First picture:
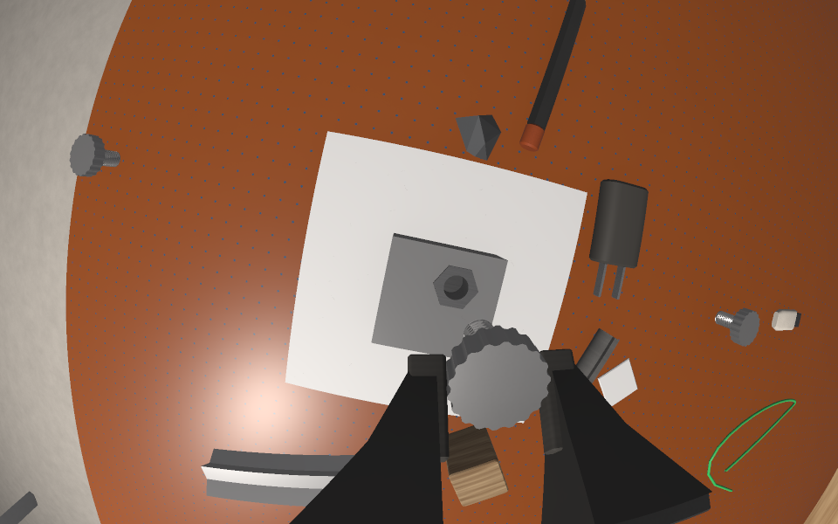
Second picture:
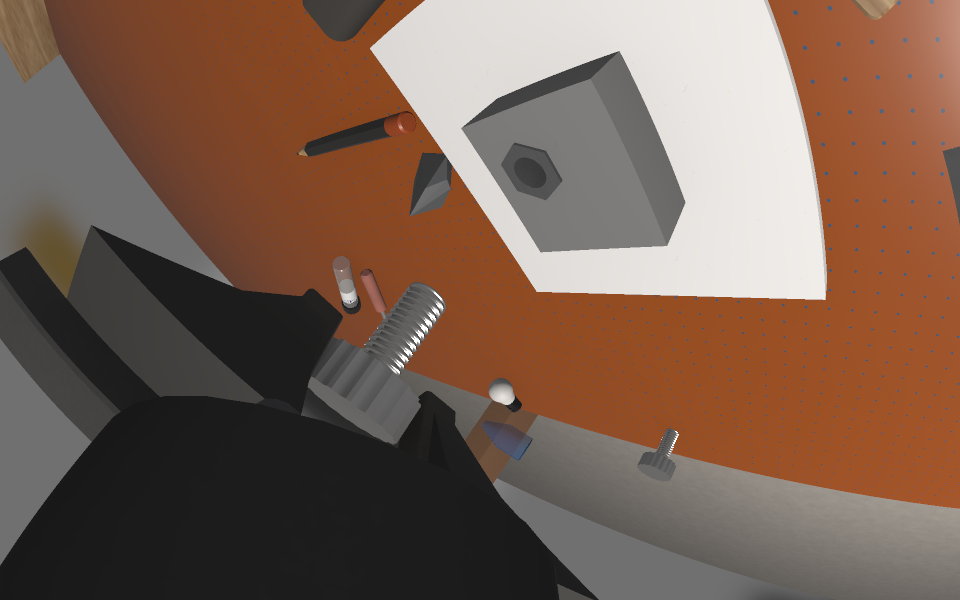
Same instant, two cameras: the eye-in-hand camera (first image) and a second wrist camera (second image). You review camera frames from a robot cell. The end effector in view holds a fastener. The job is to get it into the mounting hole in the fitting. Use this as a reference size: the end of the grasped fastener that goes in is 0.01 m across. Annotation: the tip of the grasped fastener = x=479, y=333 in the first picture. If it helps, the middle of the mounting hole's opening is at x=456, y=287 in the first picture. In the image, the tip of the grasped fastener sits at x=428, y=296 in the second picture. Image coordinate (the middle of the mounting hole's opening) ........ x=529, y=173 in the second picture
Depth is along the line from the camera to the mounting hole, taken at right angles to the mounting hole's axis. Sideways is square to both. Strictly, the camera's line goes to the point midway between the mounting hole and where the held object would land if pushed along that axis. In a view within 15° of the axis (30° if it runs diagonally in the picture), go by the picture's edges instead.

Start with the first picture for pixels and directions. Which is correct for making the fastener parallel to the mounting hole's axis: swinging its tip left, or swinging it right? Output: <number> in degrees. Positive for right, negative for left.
-2
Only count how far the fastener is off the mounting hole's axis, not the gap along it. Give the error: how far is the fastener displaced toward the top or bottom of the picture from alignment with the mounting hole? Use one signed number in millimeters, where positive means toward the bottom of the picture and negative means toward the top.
+3.5 mm
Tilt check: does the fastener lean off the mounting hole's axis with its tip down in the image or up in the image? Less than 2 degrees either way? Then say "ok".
Up
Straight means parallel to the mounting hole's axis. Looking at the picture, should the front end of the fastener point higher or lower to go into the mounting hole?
lower
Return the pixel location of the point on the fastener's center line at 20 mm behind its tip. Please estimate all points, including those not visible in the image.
x=491, y=365
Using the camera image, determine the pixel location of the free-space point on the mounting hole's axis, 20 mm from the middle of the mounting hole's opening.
x=463, y=298
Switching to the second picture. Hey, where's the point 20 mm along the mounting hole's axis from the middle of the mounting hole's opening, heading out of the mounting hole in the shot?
x=493, y=214
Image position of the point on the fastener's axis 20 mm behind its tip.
x=377, y=366
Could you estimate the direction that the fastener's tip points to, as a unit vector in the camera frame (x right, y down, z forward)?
[0.48, -0.71, 0.51]
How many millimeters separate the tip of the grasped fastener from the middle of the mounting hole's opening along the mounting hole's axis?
51.1 mm
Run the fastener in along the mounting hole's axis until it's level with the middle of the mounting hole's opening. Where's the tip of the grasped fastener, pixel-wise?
x=537, y=169
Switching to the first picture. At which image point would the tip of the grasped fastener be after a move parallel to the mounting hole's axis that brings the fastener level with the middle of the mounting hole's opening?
x=455, y=295
